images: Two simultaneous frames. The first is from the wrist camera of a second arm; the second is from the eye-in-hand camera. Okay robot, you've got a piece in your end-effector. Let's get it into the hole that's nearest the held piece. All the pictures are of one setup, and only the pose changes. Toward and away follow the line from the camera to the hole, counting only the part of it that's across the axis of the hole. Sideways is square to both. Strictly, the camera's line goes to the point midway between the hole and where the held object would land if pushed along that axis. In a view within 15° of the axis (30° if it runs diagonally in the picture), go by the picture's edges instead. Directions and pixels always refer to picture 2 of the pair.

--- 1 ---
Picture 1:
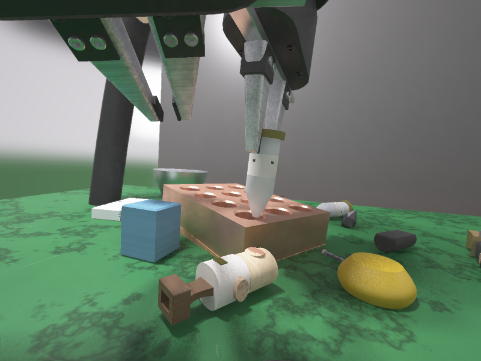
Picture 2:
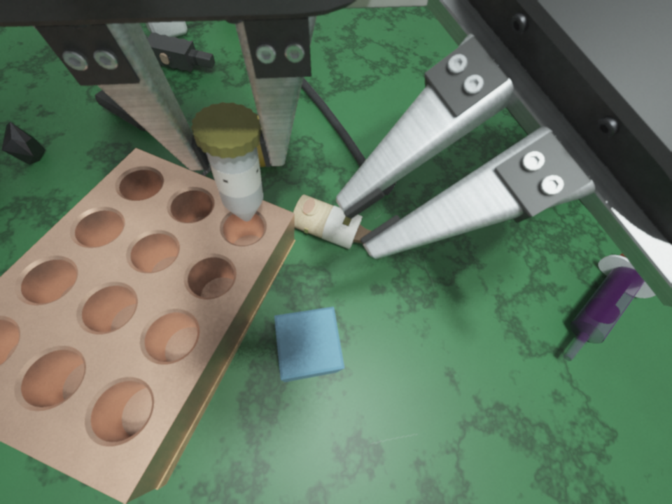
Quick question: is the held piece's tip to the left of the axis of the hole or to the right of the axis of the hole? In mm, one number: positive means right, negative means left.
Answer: 2.8

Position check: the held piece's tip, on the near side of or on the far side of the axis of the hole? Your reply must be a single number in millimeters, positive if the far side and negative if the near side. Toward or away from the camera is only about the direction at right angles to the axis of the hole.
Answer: 5.4

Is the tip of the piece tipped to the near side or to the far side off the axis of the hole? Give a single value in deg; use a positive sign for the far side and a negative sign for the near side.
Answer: 0

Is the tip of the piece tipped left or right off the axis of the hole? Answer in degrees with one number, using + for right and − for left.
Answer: 0
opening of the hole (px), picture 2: (243, 226)
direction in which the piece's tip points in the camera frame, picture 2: [-0.12, 0.47, 0.87]

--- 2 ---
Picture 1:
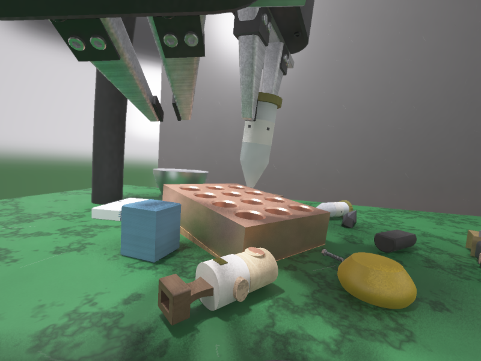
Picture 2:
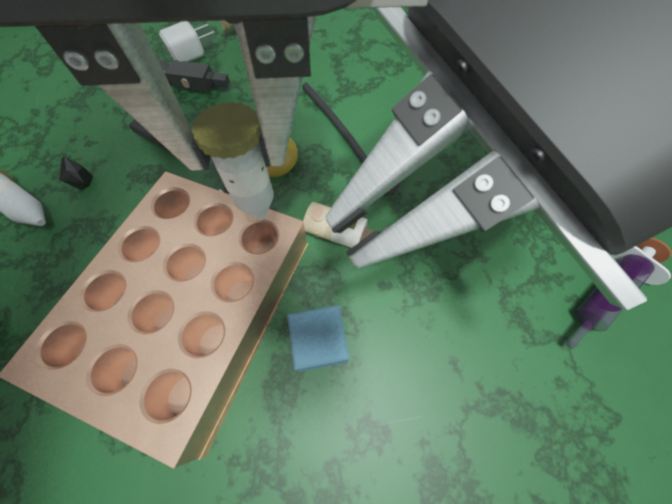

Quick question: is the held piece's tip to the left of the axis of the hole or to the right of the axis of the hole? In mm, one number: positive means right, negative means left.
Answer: 5.4

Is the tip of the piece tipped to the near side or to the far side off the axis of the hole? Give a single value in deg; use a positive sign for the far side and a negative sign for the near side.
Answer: -2

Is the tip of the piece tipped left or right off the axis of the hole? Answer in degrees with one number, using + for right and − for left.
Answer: 1
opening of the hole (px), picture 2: (258, 236)
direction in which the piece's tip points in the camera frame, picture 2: [0.00, 0.46, 0.89]

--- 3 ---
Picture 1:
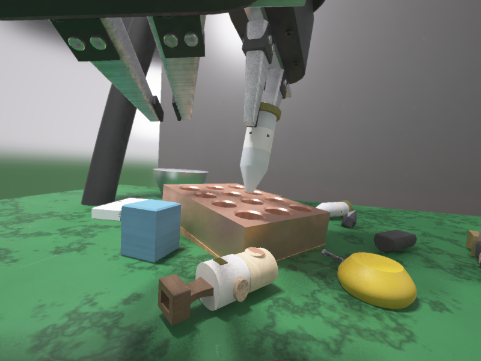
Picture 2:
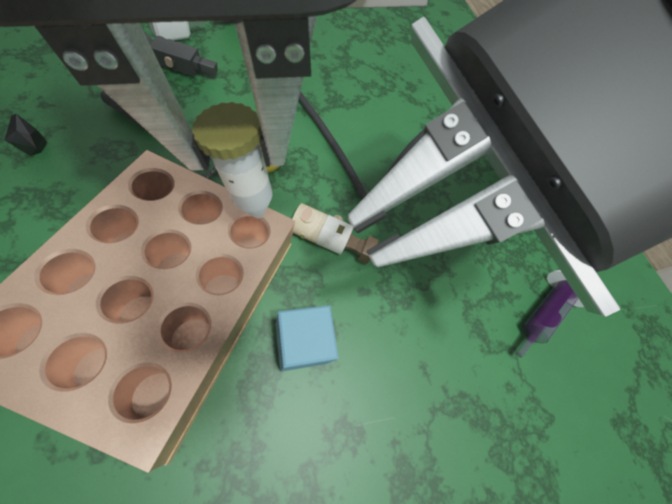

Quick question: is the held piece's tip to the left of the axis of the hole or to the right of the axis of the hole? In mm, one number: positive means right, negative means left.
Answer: 5.4

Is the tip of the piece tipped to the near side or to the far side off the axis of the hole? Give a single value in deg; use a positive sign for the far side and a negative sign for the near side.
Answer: 1

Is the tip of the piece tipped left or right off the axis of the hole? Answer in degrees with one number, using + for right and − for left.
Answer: 13
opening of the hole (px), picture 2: (249, 230)
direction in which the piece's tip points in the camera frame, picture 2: [-0.02, 0.44, 0.90]

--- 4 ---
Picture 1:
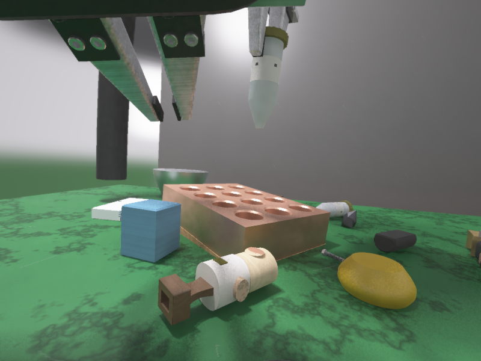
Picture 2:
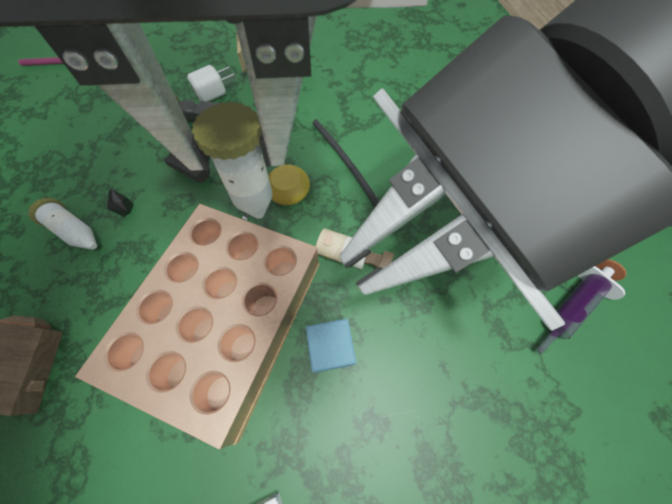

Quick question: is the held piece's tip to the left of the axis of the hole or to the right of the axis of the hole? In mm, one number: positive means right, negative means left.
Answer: -2.8

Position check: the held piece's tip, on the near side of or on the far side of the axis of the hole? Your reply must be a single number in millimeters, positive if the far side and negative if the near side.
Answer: -0.6

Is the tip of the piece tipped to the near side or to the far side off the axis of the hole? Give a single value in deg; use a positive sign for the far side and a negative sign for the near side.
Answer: 0

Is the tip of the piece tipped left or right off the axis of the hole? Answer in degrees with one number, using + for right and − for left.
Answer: 0
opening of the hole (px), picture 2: (280, 260)
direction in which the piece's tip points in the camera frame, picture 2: [-0.02, 0.44, 0.90]

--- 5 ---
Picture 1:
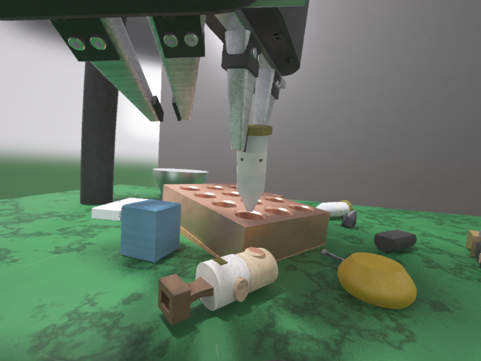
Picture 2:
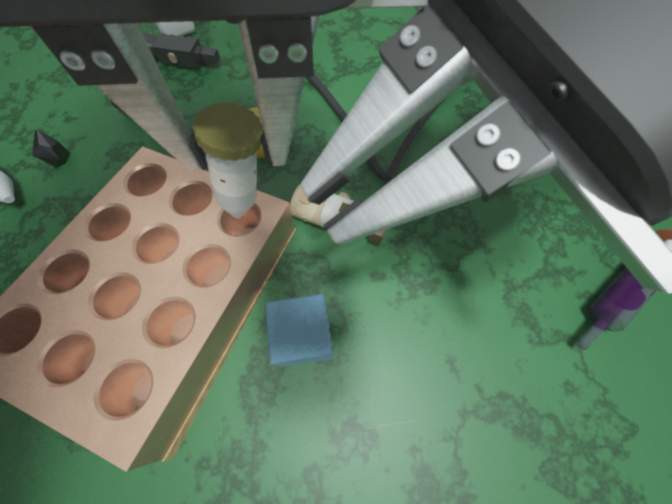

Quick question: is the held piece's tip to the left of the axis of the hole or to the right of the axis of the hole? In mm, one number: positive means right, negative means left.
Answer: -0.3

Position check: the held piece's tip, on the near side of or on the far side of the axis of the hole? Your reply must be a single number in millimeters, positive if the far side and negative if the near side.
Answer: -0.1

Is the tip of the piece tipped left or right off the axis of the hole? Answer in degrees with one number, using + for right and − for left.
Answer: -11
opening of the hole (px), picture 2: (239, 217)
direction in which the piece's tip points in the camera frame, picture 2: [-0.22, 0.44, 0.87]
